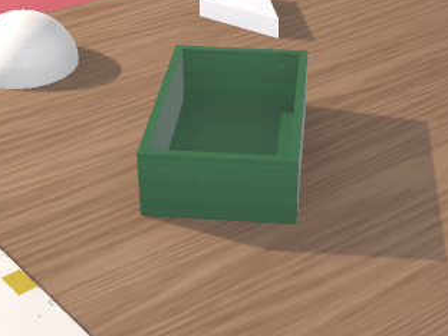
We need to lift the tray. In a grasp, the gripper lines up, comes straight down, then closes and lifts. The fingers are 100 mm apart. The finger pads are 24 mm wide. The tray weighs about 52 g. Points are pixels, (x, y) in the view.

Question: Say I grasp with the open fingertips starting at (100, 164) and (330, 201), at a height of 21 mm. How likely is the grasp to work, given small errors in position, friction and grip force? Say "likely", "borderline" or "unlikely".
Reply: borderline
